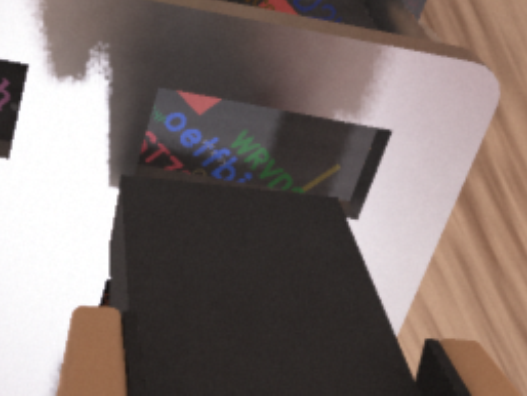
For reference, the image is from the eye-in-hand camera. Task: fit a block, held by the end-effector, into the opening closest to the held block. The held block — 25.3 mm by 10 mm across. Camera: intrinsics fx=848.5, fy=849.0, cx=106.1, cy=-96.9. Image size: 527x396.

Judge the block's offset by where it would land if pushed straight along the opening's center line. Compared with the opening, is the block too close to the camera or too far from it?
Too far
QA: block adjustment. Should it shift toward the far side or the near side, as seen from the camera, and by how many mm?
Near side, 4 mm
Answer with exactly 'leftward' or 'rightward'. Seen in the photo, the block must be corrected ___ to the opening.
rightward
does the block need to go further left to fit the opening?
no
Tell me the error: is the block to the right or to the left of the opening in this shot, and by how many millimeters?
To the left, 6 millimeters
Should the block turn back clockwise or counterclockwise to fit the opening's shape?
clockwise
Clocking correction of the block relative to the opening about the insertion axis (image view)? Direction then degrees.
CW 4.3 deg
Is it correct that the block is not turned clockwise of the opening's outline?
Yes
